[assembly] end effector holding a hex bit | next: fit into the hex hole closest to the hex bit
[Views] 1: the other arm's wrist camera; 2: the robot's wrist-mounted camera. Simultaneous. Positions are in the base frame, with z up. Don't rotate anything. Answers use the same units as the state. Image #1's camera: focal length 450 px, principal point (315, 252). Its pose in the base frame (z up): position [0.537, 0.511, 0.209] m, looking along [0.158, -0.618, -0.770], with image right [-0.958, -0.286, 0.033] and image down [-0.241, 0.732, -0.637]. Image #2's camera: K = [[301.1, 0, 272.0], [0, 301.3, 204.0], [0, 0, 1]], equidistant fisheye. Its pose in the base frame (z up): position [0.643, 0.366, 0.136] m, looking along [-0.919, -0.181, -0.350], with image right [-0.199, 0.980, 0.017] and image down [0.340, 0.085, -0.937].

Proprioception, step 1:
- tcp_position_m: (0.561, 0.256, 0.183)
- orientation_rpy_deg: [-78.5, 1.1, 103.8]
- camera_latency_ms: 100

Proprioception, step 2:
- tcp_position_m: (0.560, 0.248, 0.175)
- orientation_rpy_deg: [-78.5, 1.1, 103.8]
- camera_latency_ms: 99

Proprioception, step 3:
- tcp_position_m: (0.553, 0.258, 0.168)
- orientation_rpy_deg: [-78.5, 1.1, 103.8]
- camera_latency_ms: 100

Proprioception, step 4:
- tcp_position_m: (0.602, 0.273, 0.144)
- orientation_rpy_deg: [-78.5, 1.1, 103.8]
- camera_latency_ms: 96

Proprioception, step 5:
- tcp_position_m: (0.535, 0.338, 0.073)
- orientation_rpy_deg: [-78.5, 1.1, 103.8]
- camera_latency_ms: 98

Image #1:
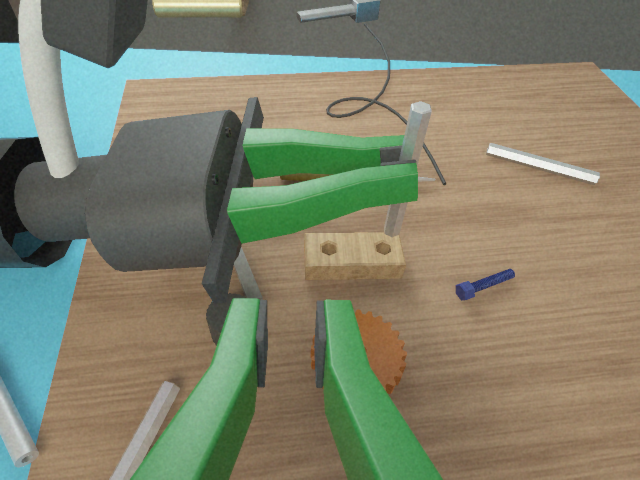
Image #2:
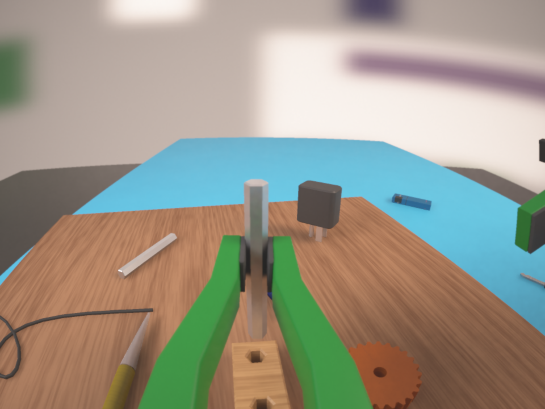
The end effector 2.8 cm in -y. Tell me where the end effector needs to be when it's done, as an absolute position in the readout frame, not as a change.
(0.535, 0.310, 0.073)

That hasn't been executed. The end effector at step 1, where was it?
(0.561, 0.256, 0.183)

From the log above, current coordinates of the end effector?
(0.535, 0.338, 0.073)

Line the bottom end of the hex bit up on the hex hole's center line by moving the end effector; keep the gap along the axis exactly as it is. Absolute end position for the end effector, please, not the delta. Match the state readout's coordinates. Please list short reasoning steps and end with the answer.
Now at (0.535, 0.338, 0.073)
Move by (0.002, 0.000, 0.000)
x: 0.535 + 0.002 = 0.537
y: 0.338 + 0.000 = 0.338
z: 0.073 + 0.000 = 0.073
Answer: (0.537, 0.338, 0.073)
